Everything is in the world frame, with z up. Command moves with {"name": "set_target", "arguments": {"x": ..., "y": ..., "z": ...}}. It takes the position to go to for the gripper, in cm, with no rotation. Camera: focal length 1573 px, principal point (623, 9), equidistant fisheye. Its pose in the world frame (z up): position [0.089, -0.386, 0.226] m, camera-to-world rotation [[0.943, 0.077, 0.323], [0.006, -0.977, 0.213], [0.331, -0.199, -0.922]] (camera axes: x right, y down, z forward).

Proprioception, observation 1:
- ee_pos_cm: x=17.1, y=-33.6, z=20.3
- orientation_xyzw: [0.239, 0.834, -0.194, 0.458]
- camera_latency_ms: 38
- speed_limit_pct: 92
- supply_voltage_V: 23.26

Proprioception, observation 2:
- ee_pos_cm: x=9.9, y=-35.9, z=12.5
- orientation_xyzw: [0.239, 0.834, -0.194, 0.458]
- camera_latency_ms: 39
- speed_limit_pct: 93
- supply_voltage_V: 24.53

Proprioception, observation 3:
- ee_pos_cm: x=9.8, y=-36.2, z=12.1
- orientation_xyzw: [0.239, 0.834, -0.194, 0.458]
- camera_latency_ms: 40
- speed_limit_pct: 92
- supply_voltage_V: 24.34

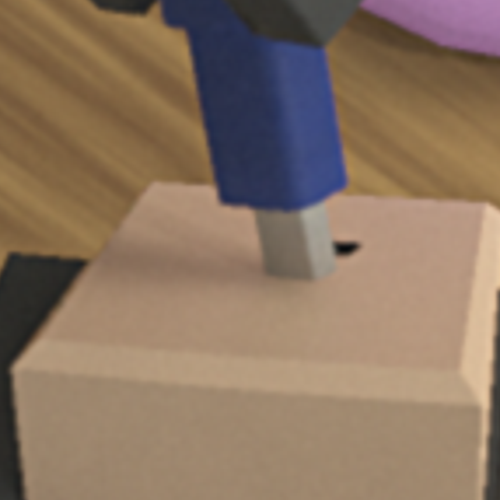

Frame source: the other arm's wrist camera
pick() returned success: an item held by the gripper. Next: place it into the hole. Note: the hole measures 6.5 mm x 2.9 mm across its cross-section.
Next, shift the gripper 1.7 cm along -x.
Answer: {"name": "set_target", "arguments": {"x": 8.1, "y": -36.2, "z": 12.1}}
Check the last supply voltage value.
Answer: 24.34 V
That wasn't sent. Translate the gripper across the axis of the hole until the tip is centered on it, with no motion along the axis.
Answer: {"name": "set_target", "arguments": {"x": 10.0, "y": -35.9, "z": 11.6}}
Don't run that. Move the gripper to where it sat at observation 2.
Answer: {"name": "set_target", "arguments": {"x": 9.9, "y": -35.9, "z": 12.5}}
